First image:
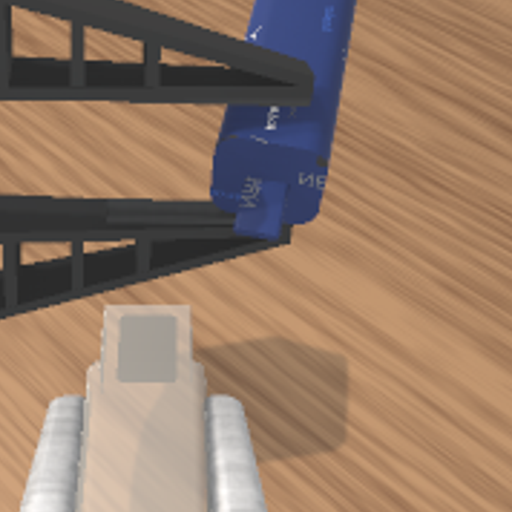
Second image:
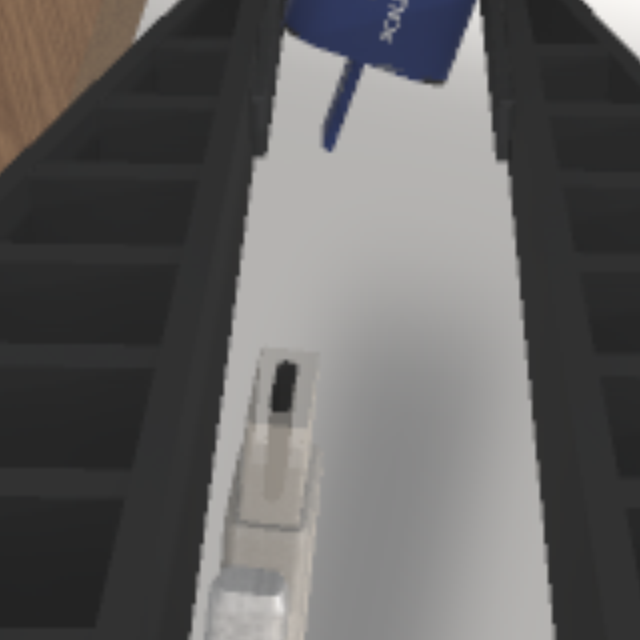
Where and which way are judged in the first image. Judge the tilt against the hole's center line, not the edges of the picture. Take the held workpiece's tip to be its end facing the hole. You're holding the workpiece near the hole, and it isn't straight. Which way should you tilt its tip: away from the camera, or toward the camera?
toward
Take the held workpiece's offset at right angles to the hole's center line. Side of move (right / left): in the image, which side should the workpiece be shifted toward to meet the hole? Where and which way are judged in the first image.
Left
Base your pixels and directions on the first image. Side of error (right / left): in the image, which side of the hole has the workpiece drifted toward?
Right
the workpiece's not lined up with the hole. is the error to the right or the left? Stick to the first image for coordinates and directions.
to the right
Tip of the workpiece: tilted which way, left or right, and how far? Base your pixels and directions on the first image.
13° to the left
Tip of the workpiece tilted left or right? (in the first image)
Left
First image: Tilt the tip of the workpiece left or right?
Right
